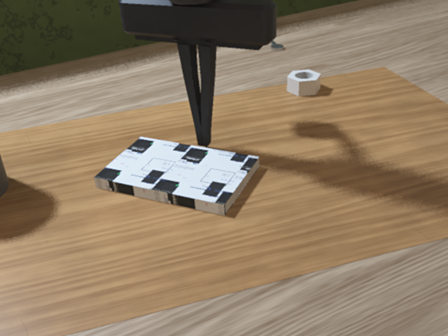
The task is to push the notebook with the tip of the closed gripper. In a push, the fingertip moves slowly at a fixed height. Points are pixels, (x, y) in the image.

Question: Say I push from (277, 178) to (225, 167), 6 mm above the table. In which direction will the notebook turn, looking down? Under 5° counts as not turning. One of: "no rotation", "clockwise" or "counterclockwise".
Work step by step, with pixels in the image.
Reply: In the image, it goes mostly left.
The center of mass is at (178, 171).
The push's line passes above the center of mass.
Pushing left, above the center of mass, turns it counterclockwise.
Answer: counterclockwise
